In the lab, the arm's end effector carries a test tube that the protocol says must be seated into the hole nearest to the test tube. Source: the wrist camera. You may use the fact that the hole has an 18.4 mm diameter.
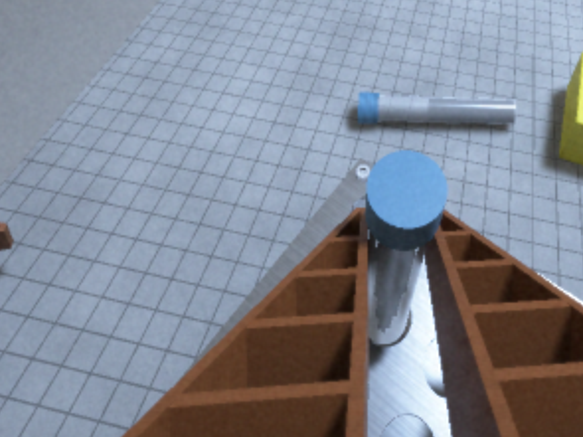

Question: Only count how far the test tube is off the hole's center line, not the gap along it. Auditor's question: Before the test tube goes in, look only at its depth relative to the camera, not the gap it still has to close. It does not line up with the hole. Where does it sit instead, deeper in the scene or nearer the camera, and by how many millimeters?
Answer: Nearer the camera, 4.5 mm
